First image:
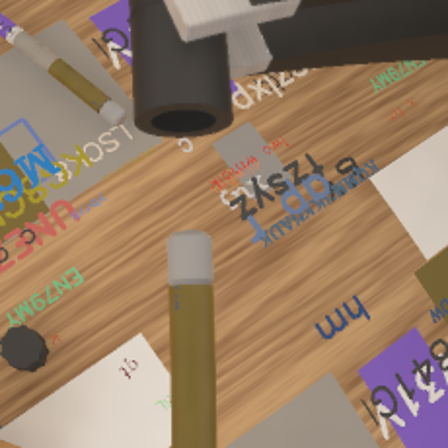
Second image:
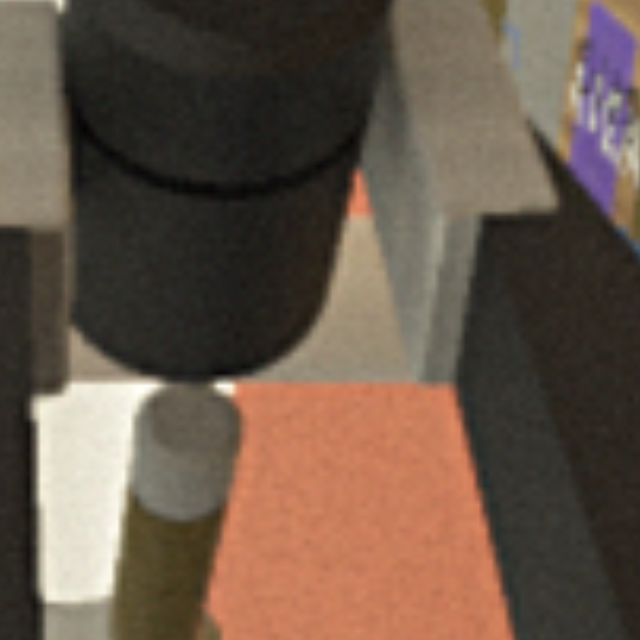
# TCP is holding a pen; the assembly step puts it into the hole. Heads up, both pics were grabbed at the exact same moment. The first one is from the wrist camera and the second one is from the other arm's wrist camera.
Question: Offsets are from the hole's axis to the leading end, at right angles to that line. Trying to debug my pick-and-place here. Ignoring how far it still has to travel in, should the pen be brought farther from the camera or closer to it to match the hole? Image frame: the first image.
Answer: Closer
